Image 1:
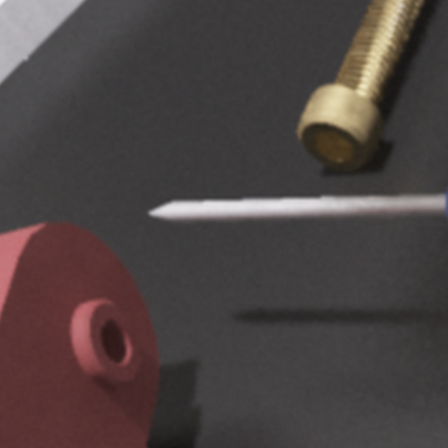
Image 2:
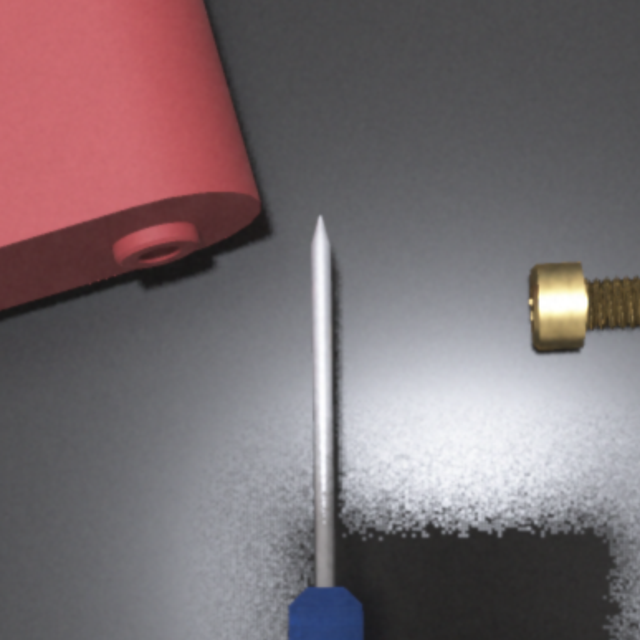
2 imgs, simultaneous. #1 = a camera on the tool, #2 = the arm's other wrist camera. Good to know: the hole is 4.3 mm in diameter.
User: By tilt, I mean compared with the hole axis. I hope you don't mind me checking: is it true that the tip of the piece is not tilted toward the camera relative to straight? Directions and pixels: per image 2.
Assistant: No

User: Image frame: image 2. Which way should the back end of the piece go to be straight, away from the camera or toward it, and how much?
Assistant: Toward the camera, 2 degrees.

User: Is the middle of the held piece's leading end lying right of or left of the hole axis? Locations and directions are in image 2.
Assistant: right

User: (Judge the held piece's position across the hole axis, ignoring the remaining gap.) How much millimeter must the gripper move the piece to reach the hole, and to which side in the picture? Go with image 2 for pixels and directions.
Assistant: 17 mm to the left

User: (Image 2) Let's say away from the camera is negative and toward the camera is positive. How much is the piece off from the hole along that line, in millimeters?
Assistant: +2 mm

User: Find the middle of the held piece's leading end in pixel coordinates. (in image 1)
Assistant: (151, 213)

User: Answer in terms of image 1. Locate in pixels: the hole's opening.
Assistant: (115, 342)

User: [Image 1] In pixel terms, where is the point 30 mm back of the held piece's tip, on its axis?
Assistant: (387, 206)

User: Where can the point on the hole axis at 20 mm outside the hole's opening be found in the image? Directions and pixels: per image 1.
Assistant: (288, 301)

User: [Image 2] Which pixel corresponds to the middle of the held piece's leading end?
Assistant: (320, 216)

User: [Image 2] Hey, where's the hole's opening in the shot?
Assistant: (159, 254)

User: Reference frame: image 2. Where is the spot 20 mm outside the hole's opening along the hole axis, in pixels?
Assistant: (210, 439)

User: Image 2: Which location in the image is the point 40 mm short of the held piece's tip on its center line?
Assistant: (325, 610)

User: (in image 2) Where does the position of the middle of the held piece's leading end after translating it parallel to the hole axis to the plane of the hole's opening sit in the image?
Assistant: (317, 205)

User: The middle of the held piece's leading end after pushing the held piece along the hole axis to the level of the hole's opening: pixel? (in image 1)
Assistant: (141, 216)

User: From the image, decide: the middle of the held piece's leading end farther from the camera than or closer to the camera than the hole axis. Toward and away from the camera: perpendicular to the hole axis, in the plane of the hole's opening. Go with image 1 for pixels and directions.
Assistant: farther

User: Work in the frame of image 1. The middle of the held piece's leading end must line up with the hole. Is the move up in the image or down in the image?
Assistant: down

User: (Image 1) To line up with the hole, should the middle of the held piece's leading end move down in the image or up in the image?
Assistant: down
